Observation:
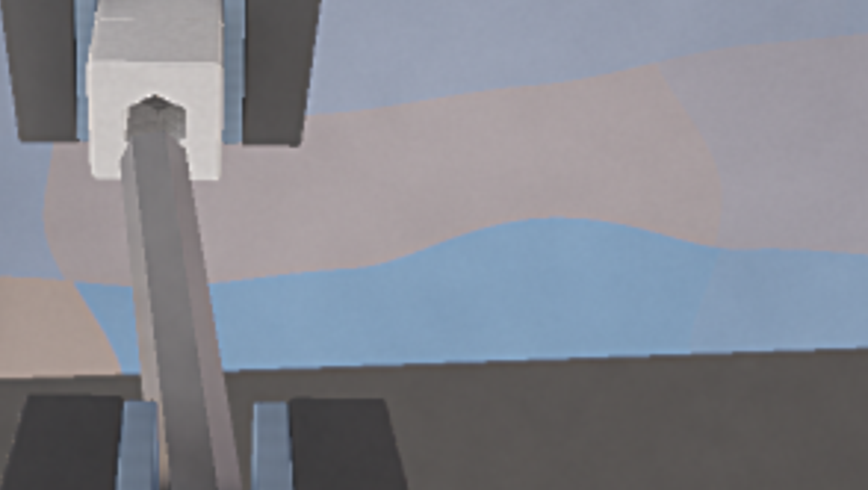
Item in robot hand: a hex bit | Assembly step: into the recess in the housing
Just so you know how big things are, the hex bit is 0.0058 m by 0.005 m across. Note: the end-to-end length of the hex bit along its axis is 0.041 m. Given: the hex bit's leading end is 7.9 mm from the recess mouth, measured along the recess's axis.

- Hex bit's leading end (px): (152, 152)
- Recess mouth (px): (155, 124)
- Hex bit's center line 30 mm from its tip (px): (192, 453)
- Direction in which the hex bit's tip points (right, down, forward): [-0.13, -0.57, 0.81]
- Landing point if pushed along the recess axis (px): (156, 100)
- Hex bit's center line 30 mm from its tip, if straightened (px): (129, 426)

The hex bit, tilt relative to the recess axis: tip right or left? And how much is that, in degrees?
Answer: Left, 8°

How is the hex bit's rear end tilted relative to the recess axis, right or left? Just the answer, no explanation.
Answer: Right

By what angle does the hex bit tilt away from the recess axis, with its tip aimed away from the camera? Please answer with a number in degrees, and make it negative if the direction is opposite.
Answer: -5

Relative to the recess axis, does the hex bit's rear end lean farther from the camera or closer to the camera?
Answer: Farther

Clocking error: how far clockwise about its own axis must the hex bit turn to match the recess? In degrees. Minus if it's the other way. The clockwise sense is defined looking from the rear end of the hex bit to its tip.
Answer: -21

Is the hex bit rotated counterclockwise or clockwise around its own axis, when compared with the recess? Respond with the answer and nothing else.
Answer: Clockwise

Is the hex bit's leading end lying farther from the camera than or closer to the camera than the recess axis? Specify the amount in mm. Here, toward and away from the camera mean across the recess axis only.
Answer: Closer, 2.7 mm
